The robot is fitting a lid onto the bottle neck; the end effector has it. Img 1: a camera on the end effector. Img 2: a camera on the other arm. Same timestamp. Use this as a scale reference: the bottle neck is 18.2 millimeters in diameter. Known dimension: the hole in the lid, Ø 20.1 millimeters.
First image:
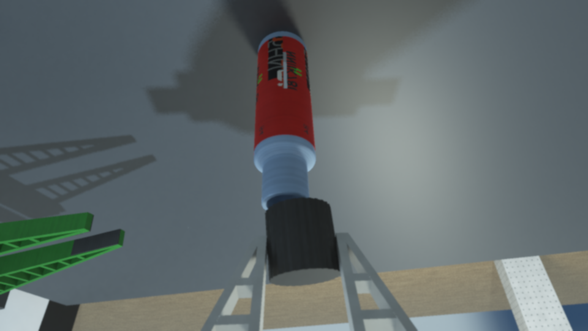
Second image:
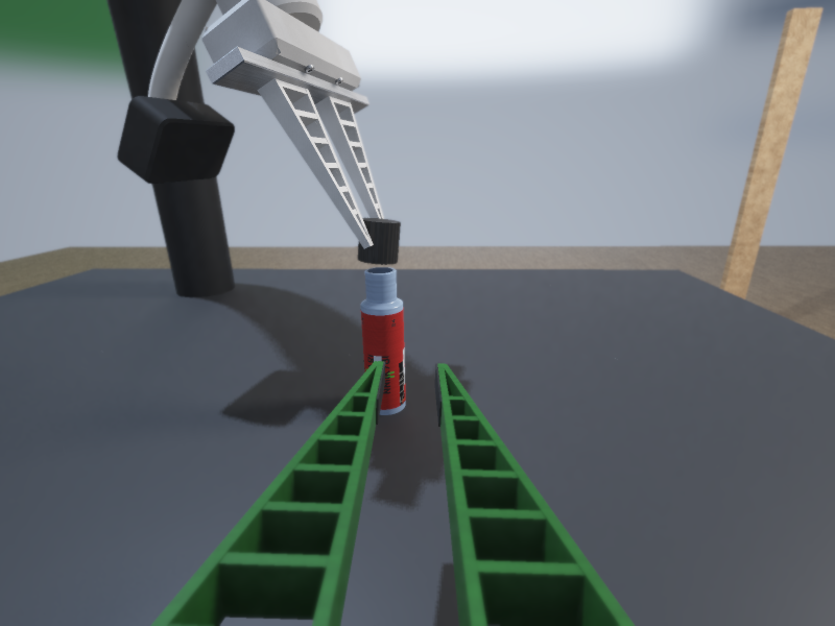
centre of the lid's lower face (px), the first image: [297, 211]
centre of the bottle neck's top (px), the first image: [285, 204]
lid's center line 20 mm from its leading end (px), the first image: [304, 267]
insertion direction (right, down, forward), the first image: [-0.03, -0.82, 0.58]
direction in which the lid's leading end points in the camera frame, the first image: [-0.10, -0.86, 0.50]
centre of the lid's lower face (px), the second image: [377, 260]
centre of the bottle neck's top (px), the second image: [380, 270]
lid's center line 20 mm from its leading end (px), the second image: [379, 226]
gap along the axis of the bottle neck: 4.7 mm
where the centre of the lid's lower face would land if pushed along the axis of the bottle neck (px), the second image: [378, 268]
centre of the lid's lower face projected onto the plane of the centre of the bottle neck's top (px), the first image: [297, 200]
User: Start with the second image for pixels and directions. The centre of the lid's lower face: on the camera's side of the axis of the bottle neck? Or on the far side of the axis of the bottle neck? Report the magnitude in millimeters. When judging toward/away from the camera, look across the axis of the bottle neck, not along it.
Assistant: far side, 5.3 mm
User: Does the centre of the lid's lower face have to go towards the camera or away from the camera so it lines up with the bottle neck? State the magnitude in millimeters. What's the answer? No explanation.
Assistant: towards, 5.3 mm
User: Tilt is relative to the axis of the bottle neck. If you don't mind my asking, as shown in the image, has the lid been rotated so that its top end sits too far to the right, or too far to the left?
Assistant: Its top end sits 6° too far to the right.
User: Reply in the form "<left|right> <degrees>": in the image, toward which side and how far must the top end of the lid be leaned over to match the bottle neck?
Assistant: left 6
